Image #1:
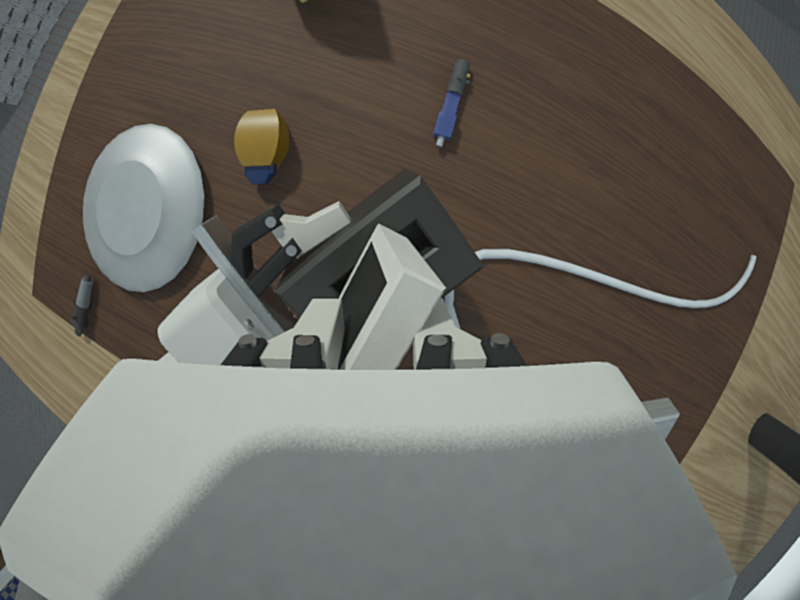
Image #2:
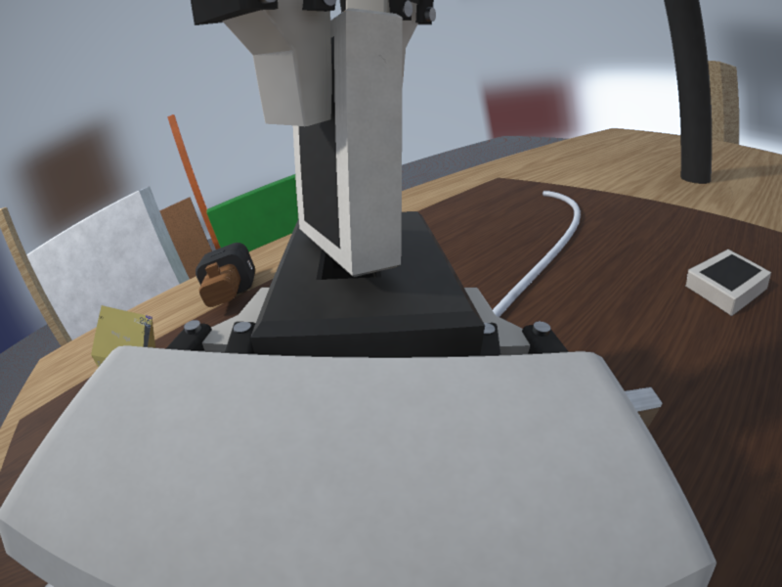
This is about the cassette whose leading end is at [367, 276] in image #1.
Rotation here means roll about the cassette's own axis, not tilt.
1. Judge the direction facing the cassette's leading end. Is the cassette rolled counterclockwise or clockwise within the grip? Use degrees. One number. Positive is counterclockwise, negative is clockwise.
29.5
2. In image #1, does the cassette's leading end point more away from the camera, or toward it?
away
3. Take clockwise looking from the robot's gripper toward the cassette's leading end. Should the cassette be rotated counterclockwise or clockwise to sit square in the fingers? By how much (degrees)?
29.5 degrees counterclockwise
